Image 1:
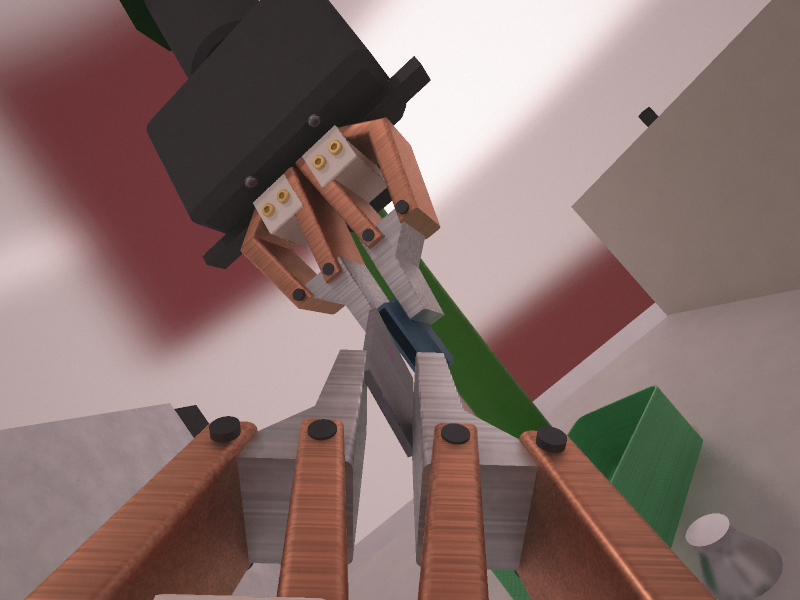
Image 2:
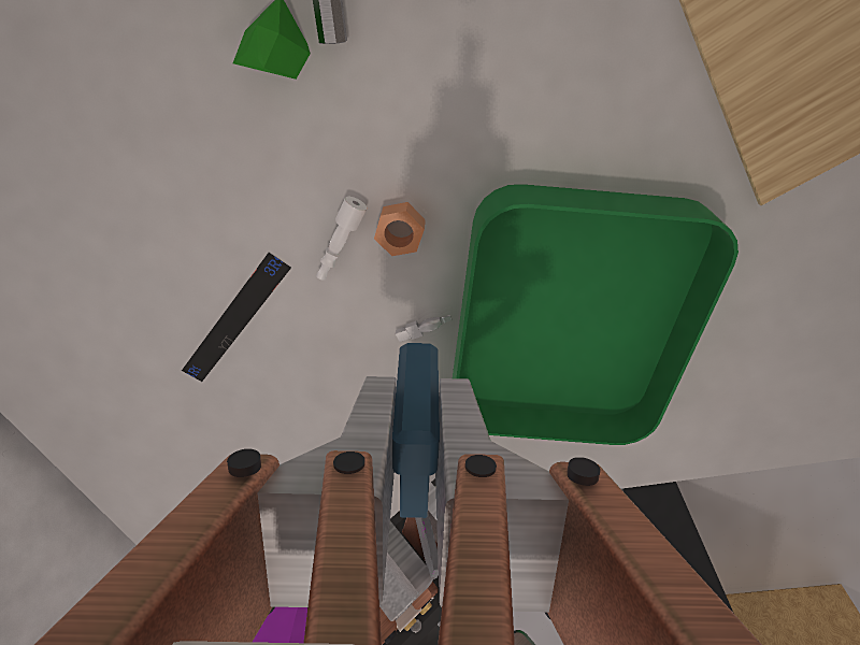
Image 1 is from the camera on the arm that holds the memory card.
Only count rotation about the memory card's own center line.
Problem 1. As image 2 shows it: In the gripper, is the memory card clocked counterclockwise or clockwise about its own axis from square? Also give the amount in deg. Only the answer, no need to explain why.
clockwise, 26.8°
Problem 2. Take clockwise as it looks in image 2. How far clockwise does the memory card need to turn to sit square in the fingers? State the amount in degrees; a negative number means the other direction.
-26.8
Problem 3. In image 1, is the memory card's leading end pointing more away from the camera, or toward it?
away
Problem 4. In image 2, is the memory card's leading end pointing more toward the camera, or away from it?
toward
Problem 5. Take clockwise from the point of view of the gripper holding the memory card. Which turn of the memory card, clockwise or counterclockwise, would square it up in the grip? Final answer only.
clockwise
